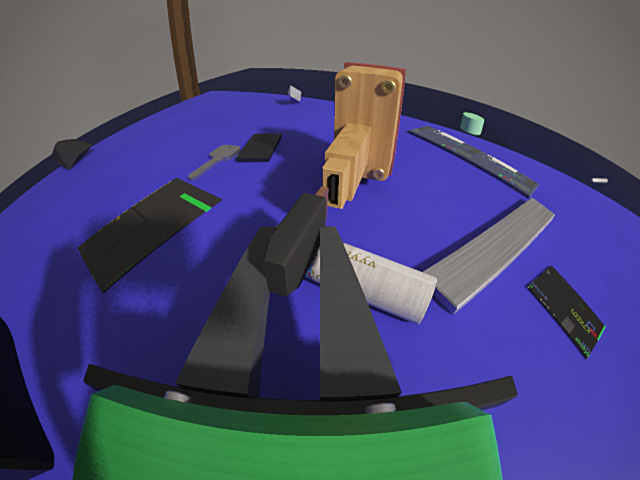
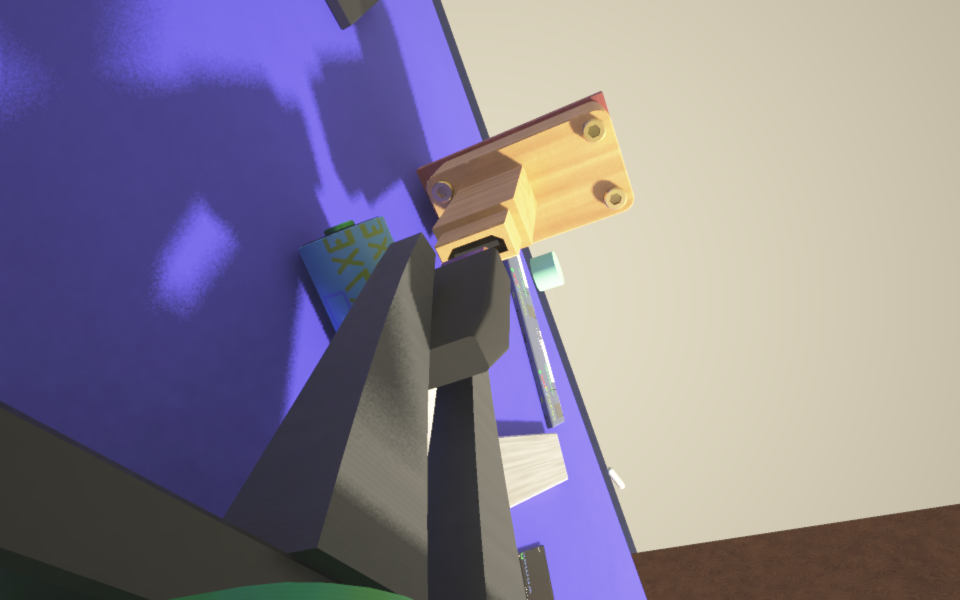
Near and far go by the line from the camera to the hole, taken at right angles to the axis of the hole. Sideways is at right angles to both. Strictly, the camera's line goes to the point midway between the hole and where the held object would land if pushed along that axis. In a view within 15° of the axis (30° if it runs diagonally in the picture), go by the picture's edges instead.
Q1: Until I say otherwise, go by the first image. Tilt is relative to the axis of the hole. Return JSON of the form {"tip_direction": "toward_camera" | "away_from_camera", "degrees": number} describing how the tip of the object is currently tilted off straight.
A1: {"tip_direction": "away_from_camera", "degrees": 4}
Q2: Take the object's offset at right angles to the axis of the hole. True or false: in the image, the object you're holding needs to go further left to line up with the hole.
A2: False
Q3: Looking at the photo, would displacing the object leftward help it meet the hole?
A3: No
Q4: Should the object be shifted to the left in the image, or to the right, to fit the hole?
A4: It should be shifted to the right.
